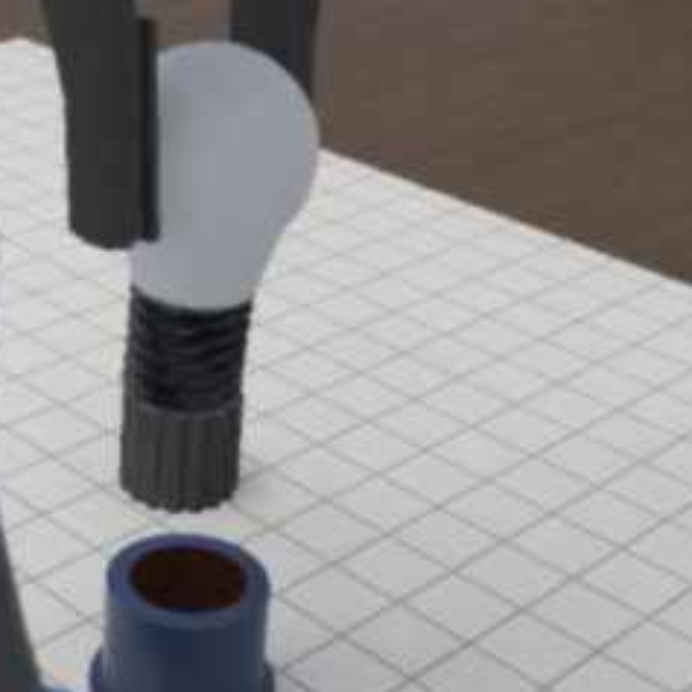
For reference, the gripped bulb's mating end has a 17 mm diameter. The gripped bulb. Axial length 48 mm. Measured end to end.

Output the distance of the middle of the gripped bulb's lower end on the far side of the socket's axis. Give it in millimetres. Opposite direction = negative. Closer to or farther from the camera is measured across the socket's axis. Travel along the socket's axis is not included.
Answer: -4.4
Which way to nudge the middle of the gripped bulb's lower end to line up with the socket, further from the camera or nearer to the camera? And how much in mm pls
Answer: further, 4.4 mm
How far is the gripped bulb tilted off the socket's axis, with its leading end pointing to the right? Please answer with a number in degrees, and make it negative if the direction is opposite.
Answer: -3
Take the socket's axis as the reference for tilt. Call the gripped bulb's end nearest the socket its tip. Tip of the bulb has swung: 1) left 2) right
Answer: 1
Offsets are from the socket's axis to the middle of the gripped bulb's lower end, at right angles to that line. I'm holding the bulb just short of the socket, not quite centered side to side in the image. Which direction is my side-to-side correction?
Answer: Rightward.
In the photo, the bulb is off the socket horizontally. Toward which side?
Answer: The left side
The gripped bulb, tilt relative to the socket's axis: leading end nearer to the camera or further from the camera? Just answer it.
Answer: further
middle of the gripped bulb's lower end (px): (180, 387)
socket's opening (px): (187, 578)
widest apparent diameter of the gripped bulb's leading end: 114 px
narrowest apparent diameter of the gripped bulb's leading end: 58 px
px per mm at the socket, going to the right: 6.8
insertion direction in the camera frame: [-0.02, 0.90, 0.44]
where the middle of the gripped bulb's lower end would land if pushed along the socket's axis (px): (168, 594)
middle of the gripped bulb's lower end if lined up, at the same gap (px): (200, 373)
